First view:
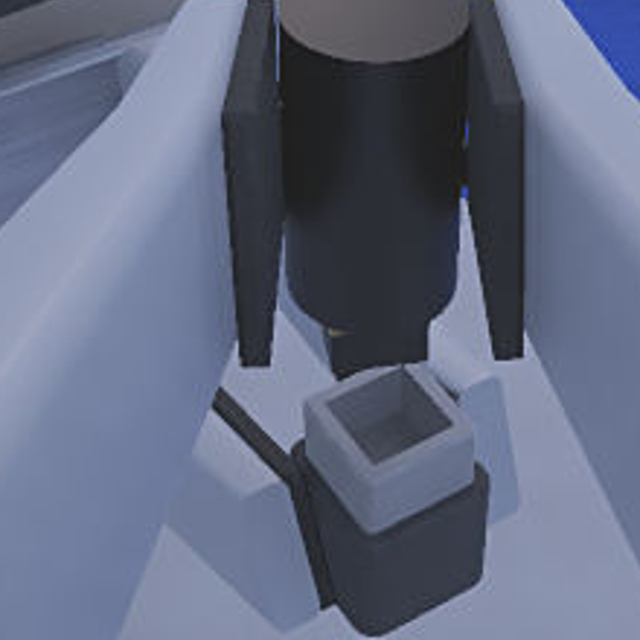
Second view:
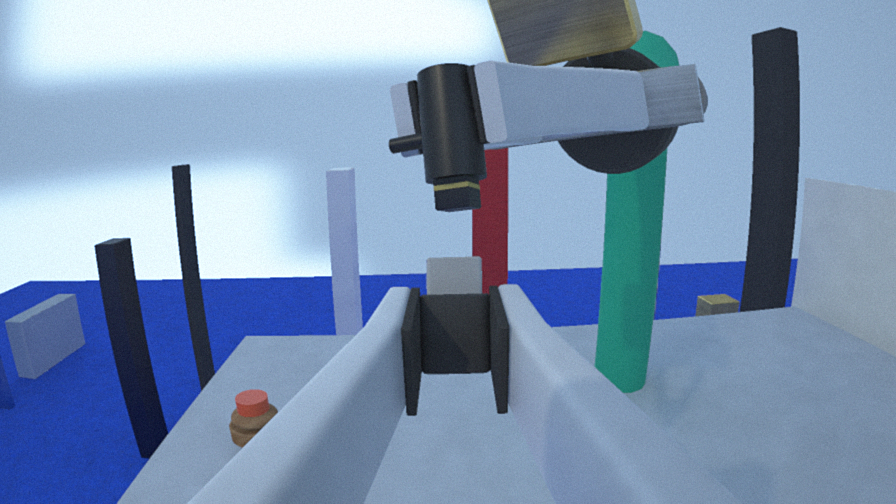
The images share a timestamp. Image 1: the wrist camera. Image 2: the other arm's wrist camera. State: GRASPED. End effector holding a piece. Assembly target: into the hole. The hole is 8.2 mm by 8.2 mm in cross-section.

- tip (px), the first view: (371, 336)
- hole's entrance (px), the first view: (388, 414)
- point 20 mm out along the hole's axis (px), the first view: (388, 254)
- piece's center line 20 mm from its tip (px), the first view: (372, 138)
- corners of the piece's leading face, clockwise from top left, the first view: (316, 310), (408, 300), (428, 363), (331, 375)
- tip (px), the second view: (458, 209)
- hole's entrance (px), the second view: (453, 258)
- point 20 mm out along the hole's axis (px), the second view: (451, 168)
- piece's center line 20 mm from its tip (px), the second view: (450, 120)
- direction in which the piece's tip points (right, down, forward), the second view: [0.09, 1.00, -0.01]
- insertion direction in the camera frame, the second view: [0.02, 1.00, -0.08]
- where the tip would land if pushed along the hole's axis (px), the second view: (460, 258)
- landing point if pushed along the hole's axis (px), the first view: (372, 416)
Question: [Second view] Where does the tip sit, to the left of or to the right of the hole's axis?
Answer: right
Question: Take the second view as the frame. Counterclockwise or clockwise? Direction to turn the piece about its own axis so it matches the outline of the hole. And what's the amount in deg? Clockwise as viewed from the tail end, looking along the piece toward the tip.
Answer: counterclockwise, 21 deg
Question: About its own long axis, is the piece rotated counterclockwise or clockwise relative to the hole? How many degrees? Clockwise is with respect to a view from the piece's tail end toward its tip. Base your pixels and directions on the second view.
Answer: clockwise, 21 deg
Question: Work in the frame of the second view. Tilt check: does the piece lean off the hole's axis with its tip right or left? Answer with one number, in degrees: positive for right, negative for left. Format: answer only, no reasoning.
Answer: 4
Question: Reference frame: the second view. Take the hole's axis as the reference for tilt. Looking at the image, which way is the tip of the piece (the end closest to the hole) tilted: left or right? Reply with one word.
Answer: right
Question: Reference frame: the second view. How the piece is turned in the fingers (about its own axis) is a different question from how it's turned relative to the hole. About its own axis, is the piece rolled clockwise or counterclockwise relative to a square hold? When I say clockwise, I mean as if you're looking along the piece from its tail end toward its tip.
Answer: counterclockwise
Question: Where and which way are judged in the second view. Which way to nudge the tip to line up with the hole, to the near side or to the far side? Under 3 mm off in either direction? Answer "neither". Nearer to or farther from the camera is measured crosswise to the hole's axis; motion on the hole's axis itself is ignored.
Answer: neither
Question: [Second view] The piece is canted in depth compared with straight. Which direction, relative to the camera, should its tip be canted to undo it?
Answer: Toward the camera
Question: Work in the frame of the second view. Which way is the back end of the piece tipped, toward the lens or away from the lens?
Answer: Toward the lens
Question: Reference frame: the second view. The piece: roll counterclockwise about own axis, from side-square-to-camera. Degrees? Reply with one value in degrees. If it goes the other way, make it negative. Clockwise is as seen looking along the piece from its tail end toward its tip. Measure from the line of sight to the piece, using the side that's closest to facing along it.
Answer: -20
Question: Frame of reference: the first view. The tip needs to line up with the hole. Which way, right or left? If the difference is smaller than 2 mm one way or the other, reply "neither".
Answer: neither
